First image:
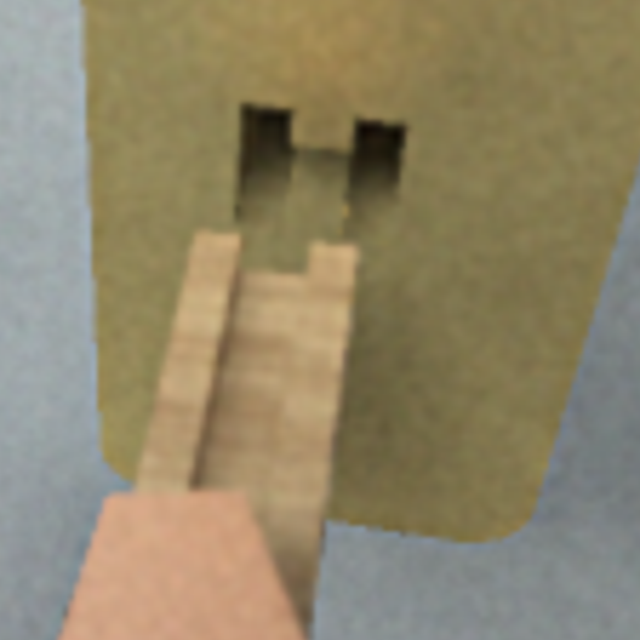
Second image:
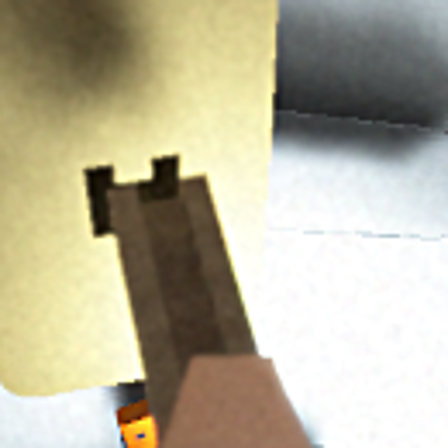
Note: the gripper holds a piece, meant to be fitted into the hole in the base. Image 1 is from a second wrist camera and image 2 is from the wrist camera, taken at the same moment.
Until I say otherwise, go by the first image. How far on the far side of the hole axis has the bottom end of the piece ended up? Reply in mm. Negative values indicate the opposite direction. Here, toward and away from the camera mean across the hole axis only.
3.9
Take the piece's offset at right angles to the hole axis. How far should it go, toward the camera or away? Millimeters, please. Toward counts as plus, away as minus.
+3.9 mm
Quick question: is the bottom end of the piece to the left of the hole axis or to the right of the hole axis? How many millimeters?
1.1 mm left
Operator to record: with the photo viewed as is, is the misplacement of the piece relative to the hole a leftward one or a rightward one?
Leftward
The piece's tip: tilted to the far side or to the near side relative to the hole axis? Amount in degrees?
2° to the far side
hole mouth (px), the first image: (317, 176)
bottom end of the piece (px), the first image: (274, 295)
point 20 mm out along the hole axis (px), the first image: (269, 415)
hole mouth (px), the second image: (135, 197)
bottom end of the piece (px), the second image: (160, 214)
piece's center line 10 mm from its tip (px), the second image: (179, 289)
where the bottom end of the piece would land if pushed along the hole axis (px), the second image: (146, 168)
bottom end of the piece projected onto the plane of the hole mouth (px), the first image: (291, 217)
